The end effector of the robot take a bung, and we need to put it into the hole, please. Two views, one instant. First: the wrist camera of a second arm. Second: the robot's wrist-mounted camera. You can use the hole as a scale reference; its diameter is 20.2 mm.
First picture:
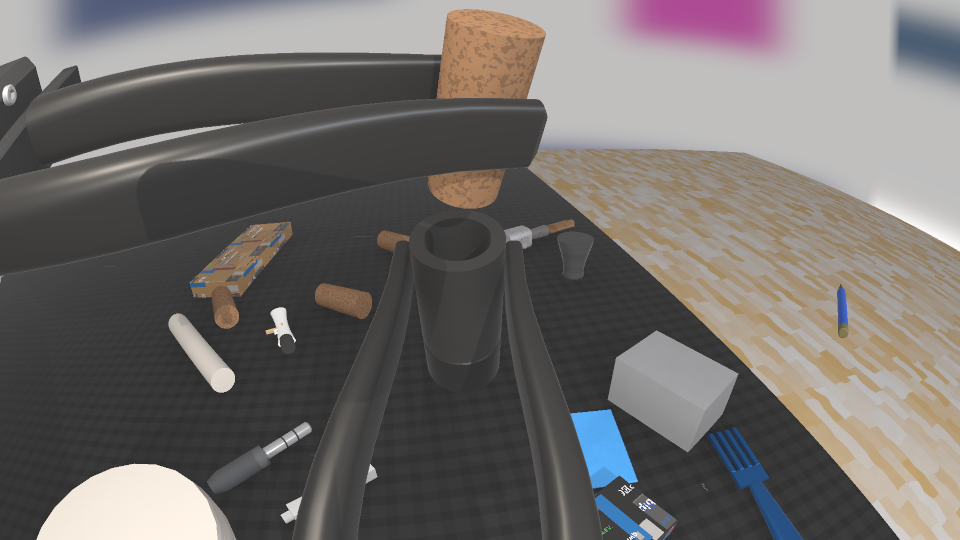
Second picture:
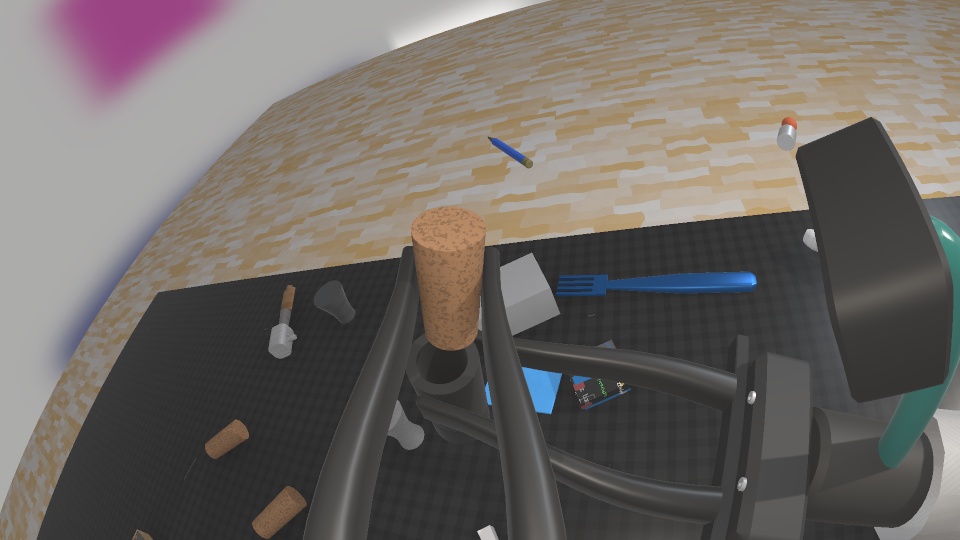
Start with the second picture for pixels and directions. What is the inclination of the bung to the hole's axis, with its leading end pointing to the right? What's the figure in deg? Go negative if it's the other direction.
-8
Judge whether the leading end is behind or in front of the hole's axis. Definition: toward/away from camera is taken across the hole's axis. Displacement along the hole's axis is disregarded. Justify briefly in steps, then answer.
The second picture: leading end at (451, 329), hole at (441, 360)
The first picture: leading end at (463, 186), hole at (457, 238)
Let g be the gap along the axis, d the offset away from the second picture's camera, and s the offset to the right in the second picture
s ≈ 6.5 mm
In the second picture it looks 8.8 mm out along the axis: 0.49 g + 0.87 d - 0.03 s = 8.8
In the first picture it looks 13.0 mm out along the axis: 0.77 g + 0.36 d - 0.52 s = 13.0
Solving: g = 22.3 mm, d = -2.2 mm
So: in front
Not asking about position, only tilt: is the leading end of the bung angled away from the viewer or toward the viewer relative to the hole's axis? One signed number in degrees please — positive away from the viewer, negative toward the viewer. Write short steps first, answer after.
Leading end at (451, 329)
30 mm back along its center line: (449, 262)
If it were straight, that would be at (437, 274)
The difference has a component of 9.1 px away from the viewer
At about 2.64 px/mm, that's 9.1 / 2.64 = 3.4 mm
Its tail end leans asin(3.4 / 30) = 7° that way, so its leading end points toward the viewer
So: -7
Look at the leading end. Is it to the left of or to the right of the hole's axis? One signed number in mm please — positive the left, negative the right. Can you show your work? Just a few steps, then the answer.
Leading end at (451, 329), hole at (441, 360)
Gap along the axis ≈ 22.2 mm
Pushed straight in, it lands at (459, 359)
Its miss has a component of 17.0 px to the right
Scale that way ≈ 2.61 px/mm
Offset = 17.0 / 2.61 = 6.5 mm
So: -6.5
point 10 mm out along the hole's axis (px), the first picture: (456, 210)
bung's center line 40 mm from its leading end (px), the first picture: (494, 34)
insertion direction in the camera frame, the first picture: [0.00, 0.73, 0.69]
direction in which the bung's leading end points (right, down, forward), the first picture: [-0.18, 0.68, 0.71]
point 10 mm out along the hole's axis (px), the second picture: (437, 347)
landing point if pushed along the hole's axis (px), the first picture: (465, 252)
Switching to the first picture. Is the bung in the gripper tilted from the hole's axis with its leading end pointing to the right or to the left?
left
